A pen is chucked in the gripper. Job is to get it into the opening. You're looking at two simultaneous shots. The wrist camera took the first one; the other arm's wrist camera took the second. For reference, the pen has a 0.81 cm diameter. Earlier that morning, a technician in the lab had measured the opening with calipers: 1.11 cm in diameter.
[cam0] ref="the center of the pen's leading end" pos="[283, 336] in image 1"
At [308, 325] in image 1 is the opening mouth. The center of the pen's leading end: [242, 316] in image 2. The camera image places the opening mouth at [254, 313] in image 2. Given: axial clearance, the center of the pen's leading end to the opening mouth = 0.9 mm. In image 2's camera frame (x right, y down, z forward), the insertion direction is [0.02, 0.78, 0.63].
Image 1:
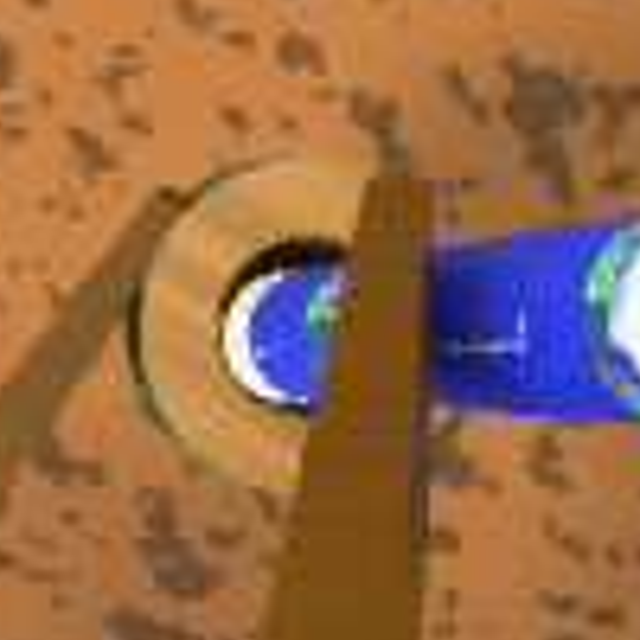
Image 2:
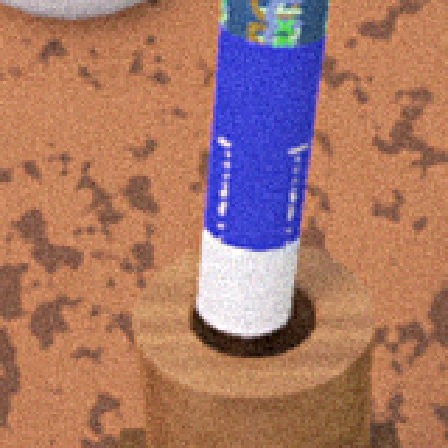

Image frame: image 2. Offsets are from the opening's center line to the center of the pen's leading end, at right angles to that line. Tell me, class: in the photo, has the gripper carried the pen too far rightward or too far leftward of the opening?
It has carried it too far leftward.

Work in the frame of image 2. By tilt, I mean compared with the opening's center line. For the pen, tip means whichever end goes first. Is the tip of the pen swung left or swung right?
It's swung left.

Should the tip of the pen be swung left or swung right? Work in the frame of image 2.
It should be swung right.

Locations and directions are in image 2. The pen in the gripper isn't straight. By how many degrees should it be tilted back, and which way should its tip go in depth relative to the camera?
6°, tip away from the camera

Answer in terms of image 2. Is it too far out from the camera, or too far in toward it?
Too far in toward the camera, 1 mm.

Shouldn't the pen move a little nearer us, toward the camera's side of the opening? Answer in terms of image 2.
No
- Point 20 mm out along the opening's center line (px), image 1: [324, 329]
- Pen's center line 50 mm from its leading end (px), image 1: [486, 326]
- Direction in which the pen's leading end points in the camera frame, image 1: [-0.27, 0.17, 0.95]
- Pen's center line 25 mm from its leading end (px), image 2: [271, 48]
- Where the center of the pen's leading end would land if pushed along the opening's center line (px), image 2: [243, 324]
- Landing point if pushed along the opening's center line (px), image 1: [283, 336]

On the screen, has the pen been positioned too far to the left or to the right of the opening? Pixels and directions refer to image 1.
It has been positioned too far to the left.

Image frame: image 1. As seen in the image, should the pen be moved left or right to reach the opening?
Right
